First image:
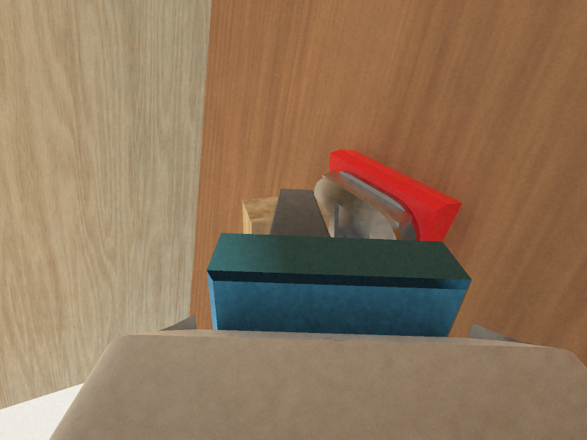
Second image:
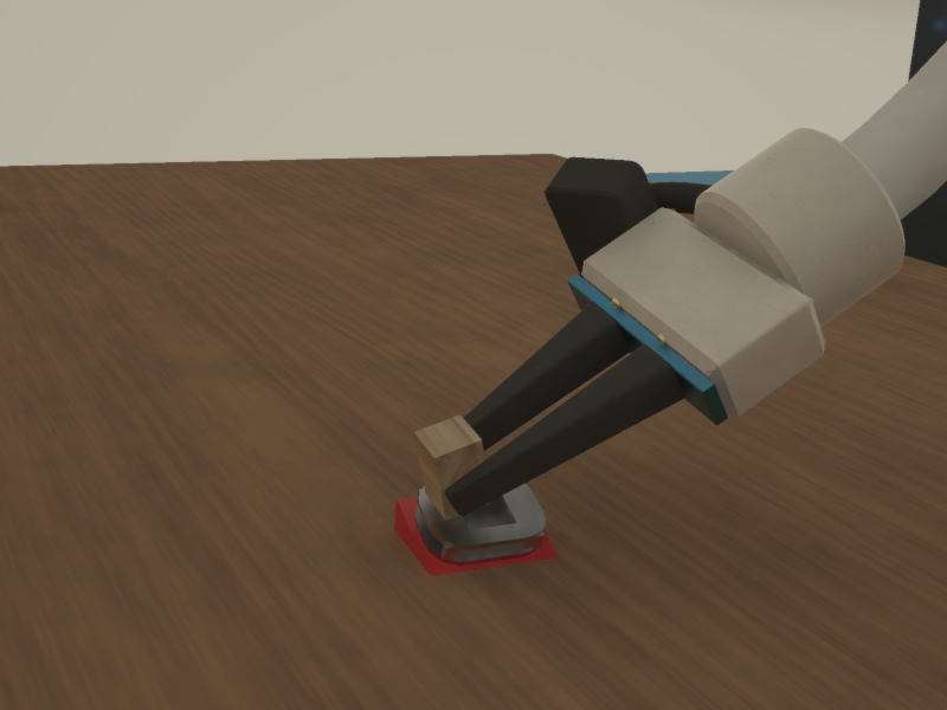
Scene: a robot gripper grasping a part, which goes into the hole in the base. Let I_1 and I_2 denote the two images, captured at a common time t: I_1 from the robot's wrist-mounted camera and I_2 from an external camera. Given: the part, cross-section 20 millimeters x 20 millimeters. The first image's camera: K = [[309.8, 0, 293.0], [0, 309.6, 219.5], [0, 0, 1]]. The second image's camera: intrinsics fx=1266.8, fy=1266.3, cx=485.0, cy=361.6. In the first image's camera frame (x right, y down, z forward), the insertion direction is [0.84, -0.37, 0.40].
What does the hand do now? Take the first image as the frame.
Swing the part's rear end 17° down in the image and 5° closer to the camera, pivoting on its tip. Roll it 5° clockwise, as seen from its rear end. Move the part 9.5 mm down in the image and 8.1 mm closer to the camera. Then guide it straight in.

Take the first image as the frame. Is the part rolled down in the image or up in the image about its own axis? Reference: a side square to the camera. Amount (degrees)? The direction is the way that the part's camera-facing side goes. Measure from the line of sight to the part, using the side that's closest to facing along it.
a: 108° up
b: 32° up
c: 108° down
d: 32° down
d

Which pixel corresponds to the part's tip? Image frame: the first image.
[318, 224]

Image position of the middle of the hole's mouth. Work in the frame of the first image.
[350, 234]

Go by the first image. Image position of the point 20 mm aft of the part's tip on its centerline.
[273, 229]

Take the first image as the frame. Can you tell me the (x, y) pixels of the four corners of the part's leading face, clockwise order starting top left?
[312, 193], [330, 214], [325, 256], [308, 232]

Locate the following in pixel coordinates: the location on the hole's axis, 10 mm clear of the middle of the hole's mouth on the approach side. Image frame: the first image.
[331, 243]

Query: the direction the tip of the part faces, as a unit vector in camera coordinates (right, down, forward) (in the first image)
[0.95, -0.11, 0.29]

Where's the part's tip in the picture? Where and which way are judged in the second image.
[458, 497]

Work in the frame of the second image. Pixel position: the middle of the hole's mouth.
[484, 508]

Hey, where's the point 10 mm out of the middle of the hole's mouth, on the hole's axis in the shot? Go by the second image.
[488, 490]

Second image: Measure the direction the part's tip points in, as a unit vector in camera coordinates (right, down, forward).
[0.12, 0.83, 0.54]

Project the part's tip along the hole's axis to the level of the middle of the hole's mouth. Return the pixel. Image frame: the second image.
[455, 510]

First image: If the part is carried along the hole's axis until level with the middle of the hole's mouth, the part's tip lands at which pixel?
[331, 218]

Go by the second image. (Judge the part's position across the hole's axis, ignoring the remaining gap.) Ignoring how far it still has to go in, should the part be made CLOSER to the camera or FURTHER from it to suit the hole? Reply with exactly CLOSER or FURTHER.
FURTHER

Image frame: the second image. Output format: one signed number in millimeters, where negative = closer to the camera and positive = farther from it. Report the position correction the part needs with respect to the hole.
5.5

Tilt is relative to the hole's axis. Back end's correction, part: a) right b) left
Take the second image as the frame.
a
